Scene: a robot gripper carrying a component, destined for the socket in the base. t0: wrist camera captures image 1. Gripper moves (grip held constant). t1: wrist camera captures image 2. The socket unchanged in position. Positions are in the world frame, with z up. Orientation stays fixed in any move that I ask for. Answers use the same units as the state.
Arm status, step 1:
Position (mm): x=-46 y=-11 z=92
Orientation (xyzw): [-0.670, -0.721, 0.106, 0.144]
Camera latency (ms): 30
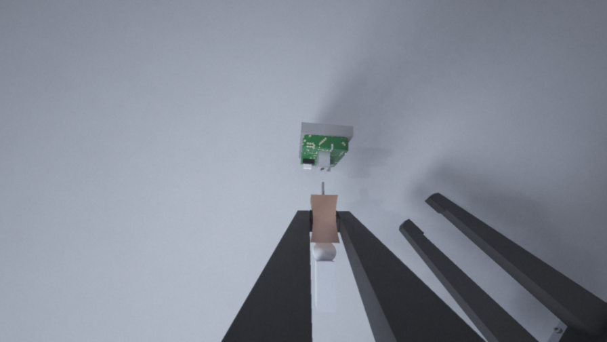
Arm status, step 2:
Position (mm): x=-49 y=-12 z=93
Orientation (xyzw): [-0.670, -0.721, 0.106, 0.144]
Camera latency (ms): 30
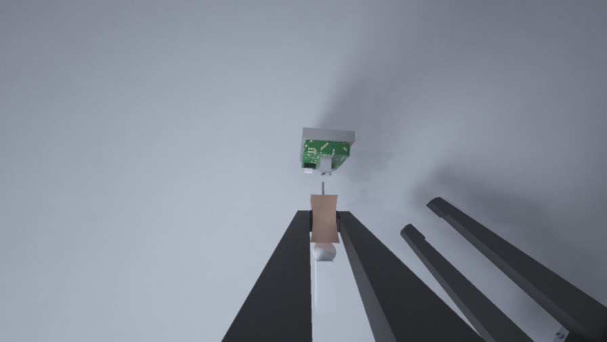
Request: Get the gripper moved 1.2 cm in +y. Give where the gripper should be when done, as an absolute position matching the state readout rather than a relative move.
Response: x=-49 y=0 z=93
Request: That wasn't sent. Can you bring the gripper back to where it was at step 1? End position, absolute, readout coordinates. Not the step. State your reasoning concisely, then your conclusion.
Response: Now at x=-49 y=-12 z=93
Move by x=3 y=1 z=-1
x: -49 + 3 = -46
y: -12 + 1 = -11
z: 93 - 1 = 92
=> x=-46 y=-11 z=92
